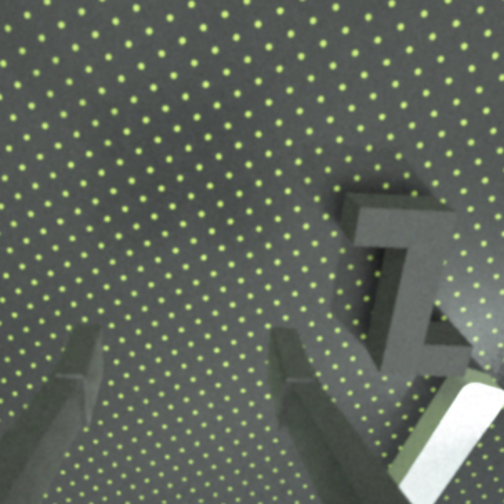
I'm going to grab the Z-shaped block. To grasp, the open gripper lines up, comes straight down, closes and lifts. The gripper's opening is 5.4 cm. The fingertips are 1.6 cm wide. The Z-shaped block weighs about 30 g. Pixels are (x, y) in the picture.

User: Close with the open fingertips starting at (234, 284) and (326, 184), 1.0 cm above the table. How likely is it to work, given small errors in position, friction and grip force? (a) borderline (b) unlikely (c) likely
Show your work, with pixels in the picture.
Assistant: Way in: clear.
Between the pads: nothing. They close 0.6 cm to the side of it.
Answer: b
